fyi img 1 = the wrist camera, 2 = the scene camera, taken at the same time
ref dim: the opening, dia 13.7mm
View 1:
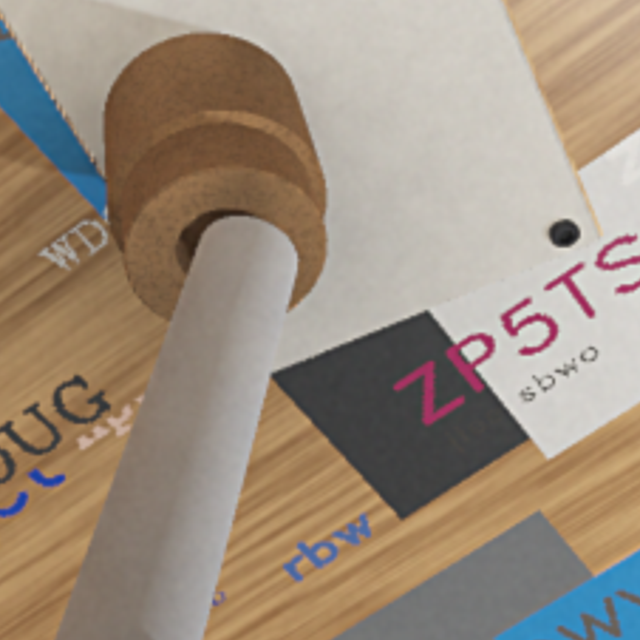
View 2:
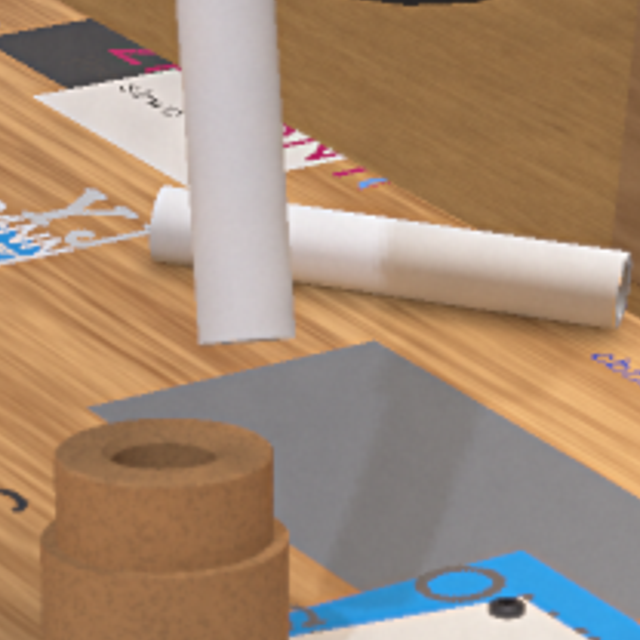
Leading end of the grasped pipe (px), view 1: [248, 255]
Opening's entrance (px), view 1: [225, 254]
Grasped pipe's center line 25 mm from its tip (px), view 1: [201, 406]
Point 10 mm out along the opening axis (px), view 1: [234, 301]
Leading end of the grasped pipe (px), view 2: [247, 341]
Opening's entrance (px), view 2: [163, 450]
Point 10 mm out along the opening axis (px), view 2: [163, 374]
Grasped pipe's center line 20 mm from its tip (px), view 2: [237, 180]
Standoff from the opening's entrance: 1.46 cm
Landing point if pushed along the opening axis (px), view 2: [247, 452]
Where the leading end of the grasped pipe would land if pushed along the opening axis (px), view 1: [234, 189]
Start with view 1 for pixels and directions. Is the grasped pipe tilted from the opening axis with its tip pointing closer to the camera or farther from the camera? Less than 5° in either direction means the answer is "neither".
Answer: neither
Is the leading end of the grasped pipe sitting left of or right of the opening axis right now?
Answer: Right
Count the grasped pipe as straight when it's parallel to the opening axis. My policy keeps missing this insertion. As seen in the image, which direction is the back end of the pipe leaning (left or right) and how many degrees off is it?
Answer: Left, 19 degrees
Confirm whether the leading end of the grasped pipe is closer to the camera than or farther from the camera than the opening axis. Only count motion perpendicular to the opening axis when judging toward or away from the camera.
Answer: Closer
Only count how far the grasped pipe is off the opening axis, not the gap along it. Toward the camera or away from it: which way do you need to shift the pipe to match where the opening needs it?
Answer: Away
